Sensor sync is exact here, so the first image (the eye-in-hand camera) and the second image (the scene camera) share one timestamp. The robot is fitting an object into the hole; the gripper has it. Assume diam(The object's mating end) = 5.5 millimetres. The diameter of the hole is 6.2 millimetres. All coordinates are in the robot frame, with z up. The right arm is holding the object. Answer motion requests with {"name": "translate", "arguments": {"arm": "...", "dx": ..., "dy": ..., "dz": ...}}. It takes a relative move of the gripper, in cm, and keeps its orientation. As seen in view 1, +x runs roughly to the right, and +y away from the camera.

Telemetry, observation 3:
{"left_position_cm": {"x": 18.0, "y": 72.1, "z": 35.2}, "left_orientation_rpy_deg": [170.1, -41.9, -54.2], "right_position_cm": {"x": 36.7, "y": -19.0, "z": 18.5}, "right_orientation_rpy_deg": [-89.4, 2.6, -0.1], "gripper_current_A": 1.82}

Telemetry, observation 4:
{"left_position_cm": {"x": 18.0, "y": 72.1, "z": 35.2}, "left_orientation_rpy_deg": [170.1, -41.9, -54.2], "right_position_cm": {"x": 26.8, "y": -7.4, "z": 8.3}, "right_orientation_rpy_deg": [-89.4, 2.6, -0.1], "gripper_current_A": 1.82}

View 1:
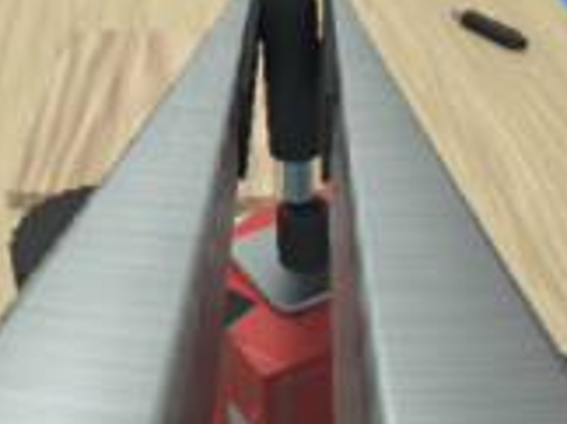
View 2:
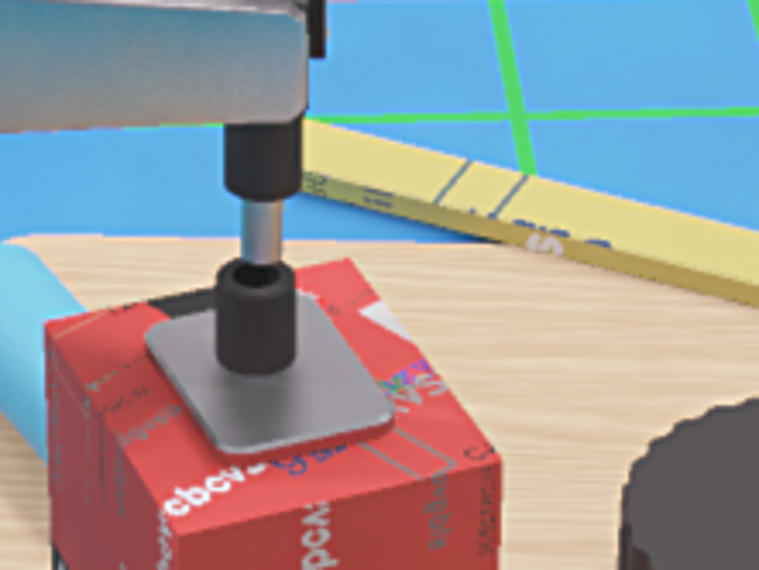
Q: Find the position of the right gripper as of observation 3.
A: {"x": 36.7, "y": -19.0, "z": 18.5}
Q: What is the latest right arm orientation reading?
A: [-89.4, 2.6, -0.1]
